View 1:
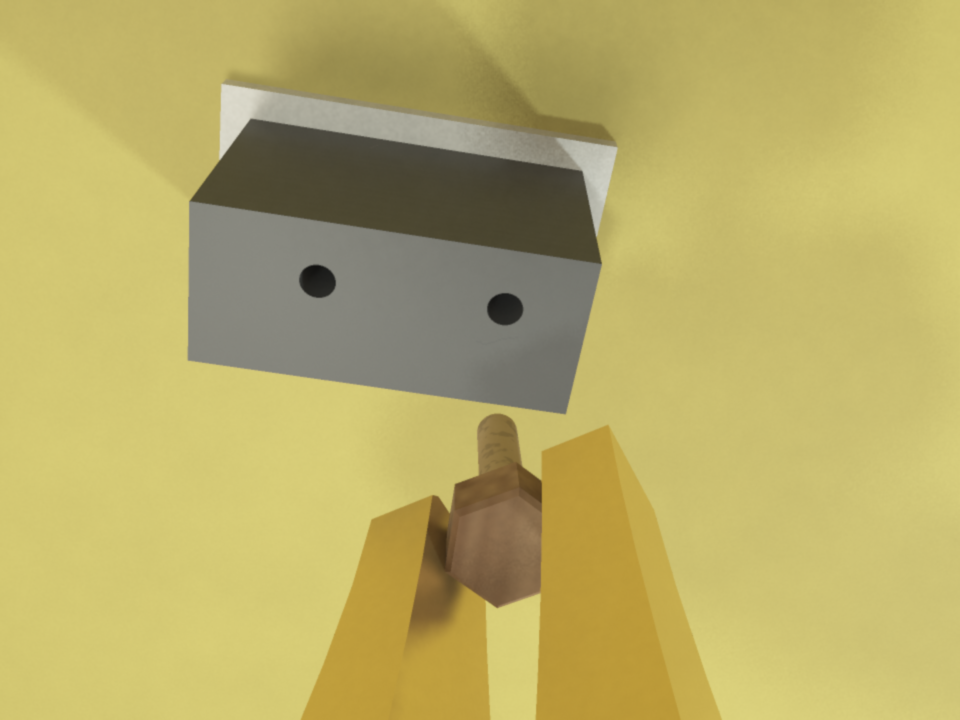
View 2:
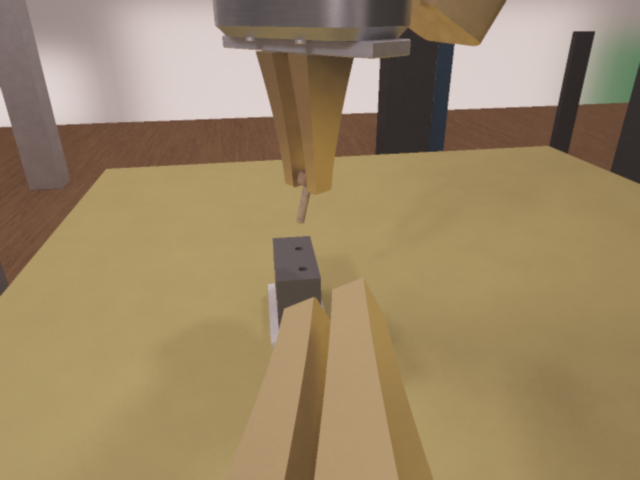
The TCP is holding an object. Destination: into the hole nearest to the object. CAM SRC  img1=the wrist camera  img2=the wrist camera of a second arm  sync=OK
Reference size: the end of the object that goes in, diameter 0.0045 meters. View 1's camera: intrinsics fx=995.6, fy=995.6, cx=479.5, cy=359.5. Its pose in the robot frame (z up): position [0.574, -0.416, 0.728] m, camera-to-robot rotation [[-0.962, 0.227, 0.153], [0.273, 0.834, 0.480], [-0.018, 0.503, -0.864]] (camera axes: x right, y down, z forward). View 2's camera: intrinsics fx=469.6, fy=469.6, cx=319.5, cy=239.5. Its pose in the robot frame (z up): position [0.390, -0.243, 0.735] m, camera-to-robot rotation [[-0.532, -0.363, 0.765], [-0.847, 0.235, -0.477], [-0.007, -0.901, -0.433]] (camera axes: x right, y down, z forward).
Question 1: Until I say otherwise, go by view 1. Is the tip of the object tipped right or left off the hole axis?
left

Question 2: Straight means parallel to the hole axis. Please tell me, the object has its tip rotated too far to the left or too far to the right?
Too far to the left.

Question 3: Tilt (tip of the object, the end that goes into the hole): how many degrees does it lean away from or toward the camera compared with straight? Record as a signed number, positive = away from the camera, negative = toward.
12°

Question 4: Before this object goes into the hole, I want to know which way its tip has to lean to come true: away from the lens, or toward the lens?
Toward the lens

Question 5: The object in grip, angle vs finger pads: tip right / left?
left

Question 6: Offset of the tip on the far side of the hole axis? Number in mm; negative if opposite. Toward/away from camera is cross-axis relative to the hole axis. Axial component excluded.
0.8

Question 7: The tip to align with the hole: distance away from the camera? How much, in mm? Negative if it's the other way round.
-0.8
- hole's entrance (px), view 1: (505, 309)
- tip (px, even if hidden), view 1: (496, 430)
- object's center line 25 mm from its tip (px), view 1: (506, 536)
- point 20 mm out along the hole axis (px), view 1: (505, 386)
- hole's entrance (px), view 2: (302, 268)
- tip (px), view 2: (299, 222)
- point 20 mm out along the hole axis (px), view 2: (302, 236)
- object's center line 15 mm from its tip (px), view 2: (305, 196)
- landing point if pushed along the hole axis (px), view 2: (301, 268)
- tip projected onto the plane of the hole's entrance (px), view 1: (497, 314)
